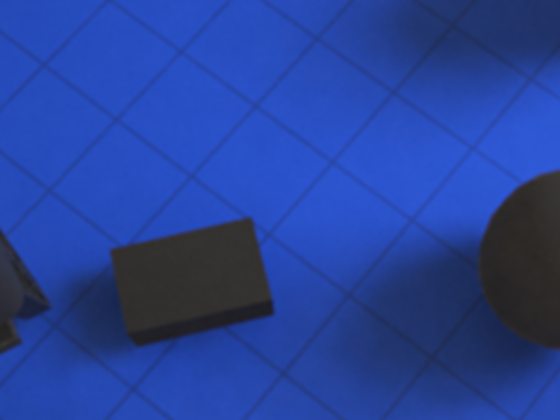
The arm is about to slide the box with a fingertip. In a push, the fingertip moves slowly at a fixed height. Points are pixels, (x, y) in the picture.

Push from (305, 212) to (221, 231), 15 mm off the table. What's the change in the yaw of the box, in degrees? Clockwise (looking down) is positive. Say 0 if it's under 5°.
-17

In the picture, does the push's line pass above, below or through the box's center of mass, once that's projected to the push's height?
Above it

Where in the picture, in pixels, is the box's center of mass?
(193, 282)

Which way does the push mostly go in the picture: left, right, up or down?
left
